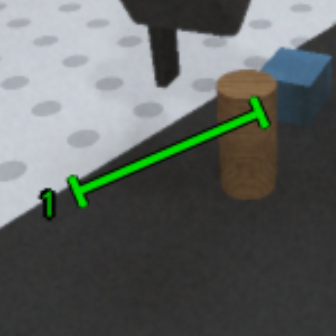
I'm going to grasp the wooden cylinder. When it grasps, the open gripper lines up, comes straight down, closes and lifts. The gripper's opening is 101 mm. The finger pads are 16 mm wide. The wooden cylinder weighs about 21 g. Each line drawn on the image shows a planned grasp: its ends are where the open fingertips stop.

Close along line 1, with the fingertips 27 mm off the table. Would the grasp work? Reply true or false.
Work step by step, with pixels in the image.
Open fingertips: (77, 191) and (259, 112)
Way in: clear.
The fingers overlap it by 30 mm from their tips.
They only catch its edge, so the first finger pushes it aside.
Answer: false
